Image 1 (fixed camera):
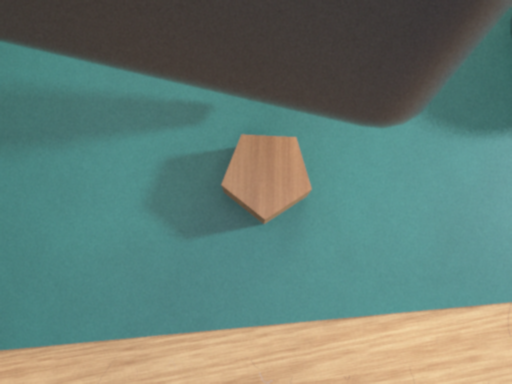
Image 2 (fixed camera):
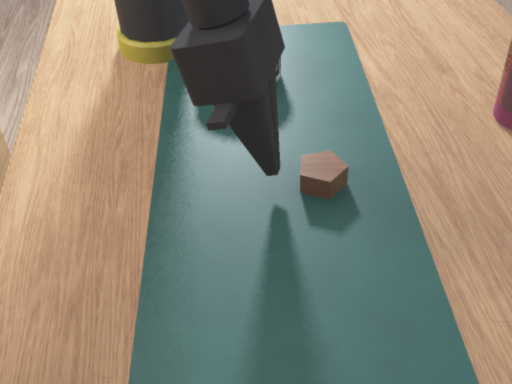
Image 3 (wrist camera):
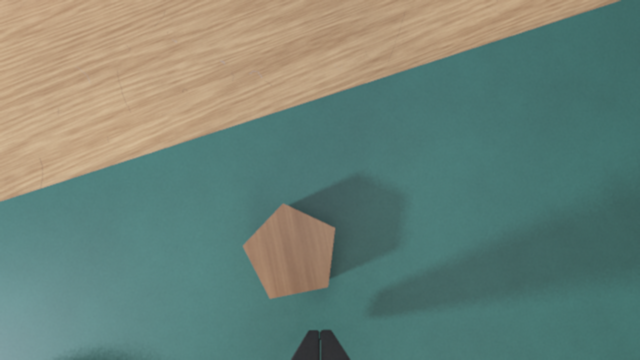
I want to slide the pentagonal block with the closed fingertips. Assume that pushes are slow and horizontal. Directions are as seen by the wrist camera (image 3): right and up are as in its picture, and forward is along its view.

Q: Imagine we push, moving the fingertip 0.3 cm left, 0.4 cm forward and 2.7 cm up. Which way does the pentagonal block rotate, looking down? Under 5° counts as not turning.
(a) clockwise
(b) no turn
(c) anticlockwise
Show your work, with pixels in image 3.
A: The push goes from (320, 339) to (313, 271).
In image 3, it goes mostly up.
The center of mass is at (293, 250).
The push's line passes right of the center of mass.
Pushing up, right of the center of mass, turns it counterclockwise.
Answer: c
